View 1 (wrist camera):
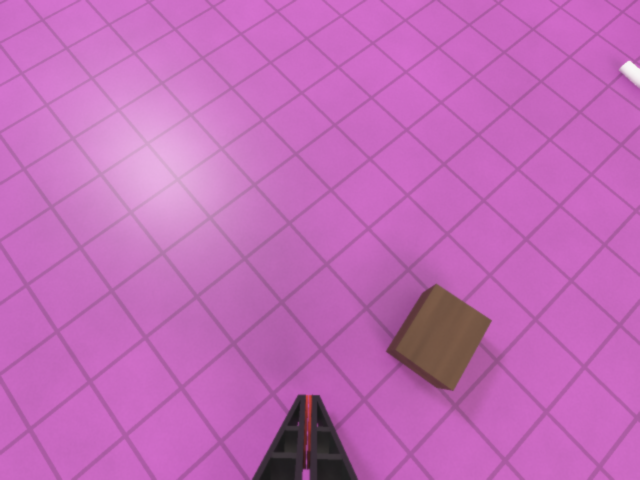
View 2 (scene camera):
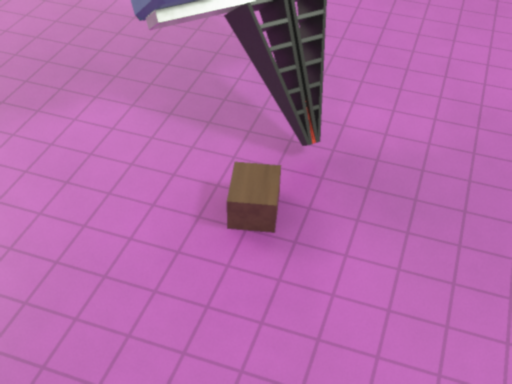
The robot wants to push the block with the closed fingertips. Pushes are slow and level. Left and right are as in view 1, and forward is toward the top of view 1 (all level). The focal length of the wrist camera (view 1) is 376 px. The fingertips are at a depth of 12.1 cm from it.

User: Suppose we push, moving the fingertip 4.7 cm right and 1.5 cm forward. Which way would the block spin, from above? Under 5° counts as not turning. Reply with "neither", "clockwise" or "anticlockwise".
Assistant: anticlockwise
